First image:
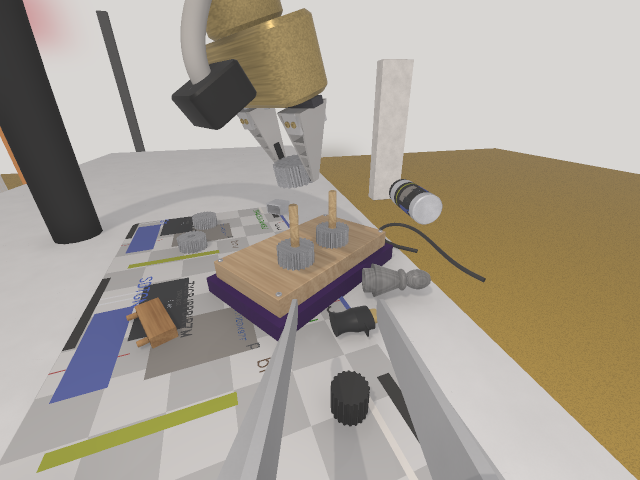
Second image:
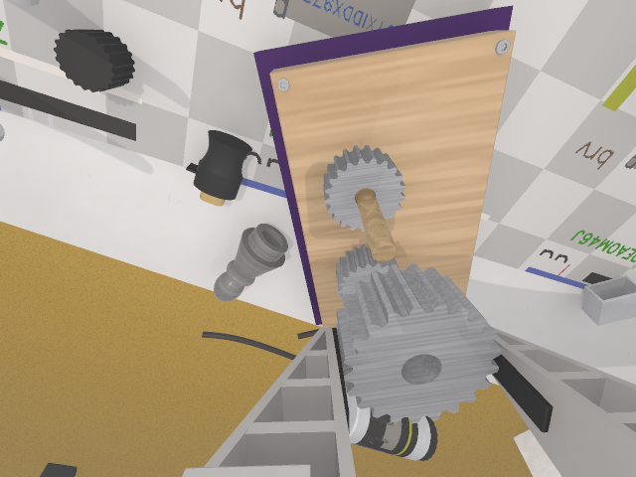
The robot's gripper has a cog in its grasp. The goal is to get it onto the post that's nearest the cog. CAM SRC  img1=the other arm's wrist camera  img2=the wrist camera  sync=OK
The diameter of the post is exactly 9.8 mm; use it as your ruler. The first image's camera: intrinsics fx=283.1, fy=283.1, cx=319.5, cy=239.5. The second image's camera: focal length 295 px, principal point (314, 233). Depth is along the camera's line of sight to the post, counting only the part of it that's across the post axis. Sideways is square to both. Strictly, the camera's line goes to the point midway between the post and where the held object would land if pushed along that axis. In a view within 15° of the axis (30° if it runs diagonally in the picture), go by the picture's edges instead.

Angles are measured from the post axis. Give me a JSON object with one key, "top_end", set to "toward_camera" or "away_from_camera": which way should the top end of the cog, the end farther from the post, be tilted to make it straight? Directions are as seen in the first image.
{"top_end": "away_from_camera"}
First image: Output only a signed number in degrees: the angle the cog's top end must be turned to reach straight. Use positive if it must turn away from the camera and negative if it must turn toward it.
6
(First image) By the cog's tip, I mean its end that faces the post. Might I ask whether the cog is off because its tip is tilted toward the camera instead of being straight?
No
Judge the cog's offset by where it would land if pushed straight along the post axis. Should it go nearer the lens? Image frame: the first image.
Yes
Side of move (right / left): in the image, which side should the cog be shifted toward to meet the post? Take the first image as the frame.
Left
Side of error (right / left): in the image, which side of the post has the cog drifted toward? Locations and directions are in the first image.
Right
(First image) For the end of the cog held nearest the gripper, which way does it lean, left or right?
left
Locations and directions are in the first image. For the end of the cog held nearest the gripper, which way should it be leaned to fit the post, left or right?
right
